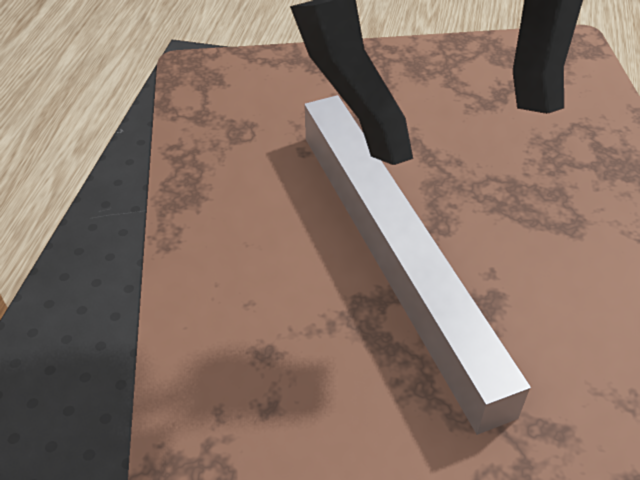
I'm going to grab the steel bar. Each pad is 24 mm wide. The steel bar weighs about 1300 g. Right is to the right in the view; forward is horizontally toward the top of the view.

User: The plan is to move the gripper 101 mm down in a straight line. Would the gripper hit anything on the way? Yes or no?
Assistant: No
